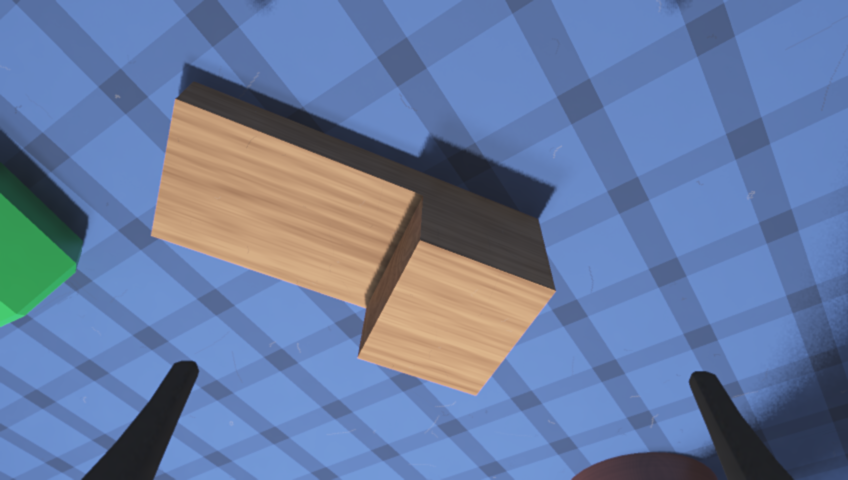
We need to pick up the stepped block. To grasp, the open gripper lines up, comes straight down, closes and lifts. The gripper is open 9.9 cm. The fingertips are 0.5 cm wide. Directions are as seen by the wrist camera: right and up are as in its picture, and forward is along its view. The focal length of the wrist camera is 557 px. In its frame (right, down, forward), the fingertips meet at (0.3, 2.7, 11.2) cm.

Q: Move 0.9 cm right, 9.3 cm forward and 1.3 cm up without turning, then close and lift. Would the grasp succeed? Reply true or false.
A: true
